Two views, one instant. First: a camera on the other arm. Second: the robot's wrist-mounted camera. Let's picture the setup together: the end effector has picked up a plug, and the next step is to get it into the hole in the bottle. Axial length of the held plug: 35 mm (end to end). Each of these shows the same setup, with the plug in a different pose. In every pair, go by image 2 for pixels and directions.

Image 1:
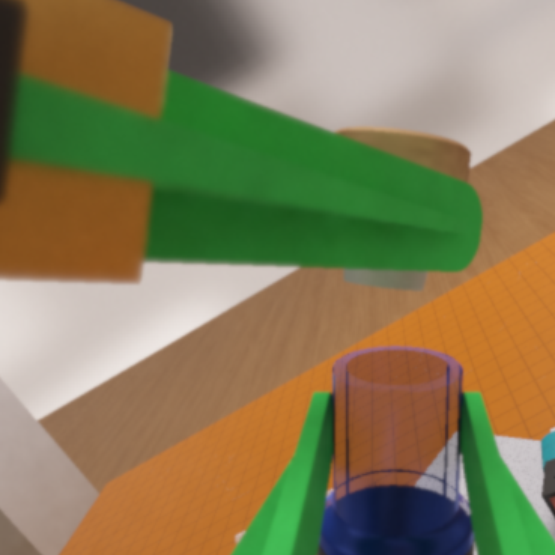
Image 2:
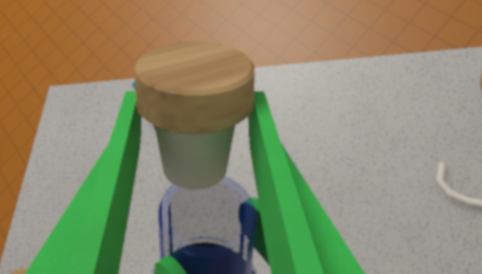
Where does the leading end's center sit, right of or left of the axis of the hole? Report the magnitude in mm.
left, 3.9 mm
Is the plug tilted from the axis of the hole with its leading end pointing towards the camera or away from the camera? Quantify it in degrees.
towards, 10.8°
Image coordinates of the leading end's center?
[195, 168]
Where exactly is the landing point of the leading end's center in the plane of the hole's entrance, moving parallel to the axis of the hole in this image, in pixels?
[194, 213]

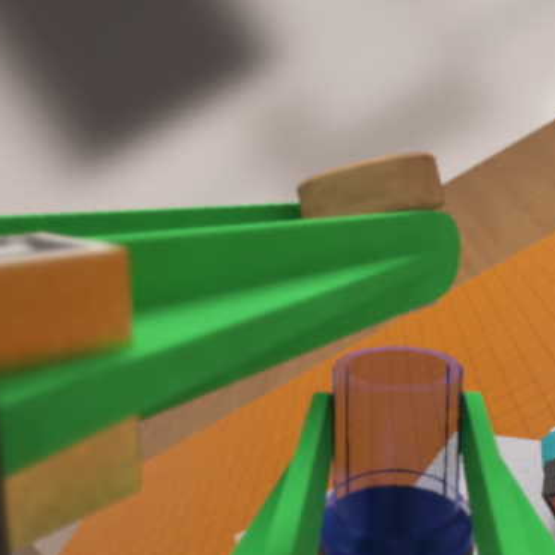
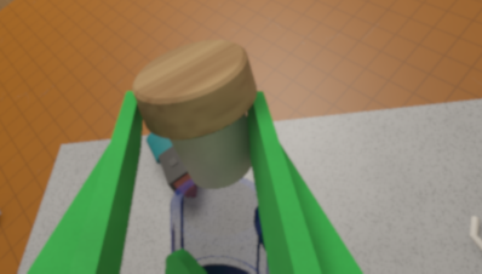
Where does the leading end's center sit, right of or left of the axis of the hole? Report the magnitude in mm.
0.0 mm
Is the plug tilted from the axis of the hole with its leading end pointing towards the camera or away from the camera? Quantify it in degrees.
away, 2.0°
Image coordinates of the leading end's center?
[221, 166]
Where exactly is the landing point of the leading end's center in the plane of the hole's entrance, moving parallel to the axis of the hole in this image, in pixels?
[220, 204]

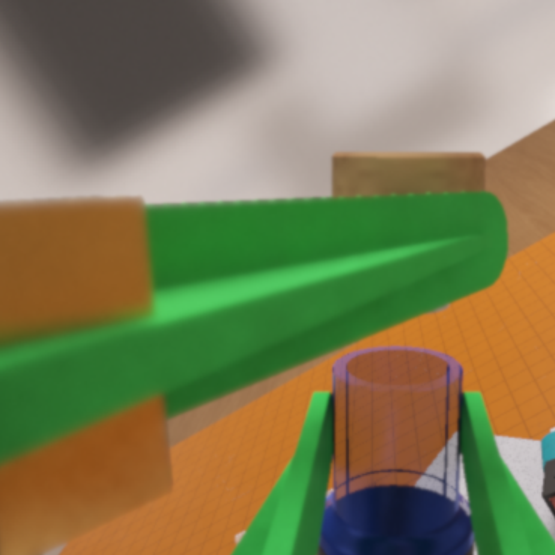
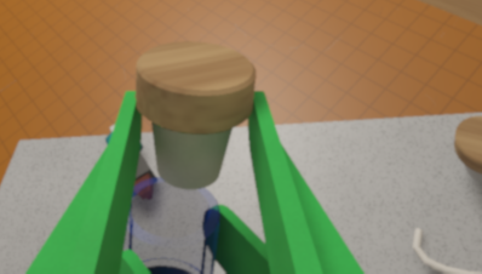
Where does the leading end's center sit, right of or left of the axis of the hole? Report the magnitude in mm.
right, 4.7 mm
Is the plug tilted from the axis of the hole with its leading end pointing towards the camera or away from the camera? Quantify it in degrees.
away, 0.3°
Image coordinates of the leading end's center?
[188, 168]
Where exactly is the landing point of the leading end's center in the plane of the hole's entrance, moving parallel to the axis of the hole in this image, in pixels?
[184, 214]

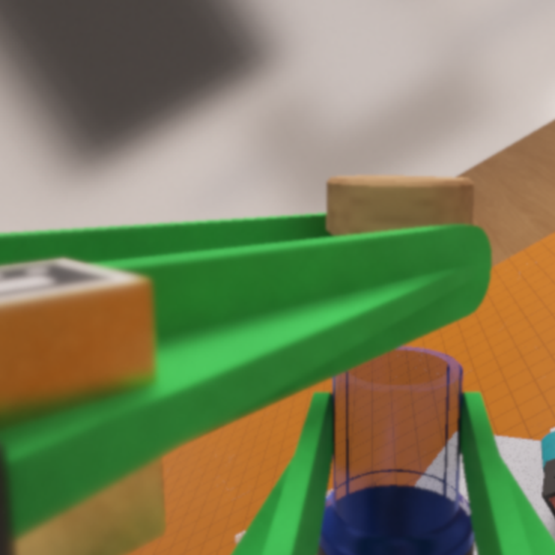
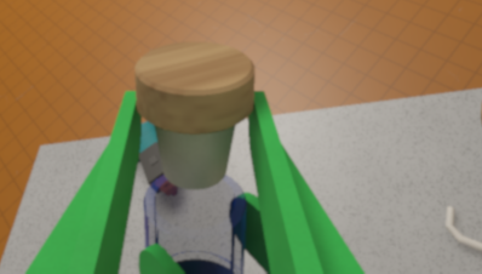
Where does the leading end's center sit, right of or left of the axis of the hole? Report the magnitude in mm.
0.0 mm
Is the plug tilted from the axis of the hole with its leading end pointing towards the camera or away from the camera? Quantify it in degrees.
0.0°
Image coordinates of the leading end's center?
[195, 168]
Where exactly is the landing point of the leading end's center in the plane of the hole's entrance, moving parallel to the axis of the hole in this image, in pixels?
[195, 198]
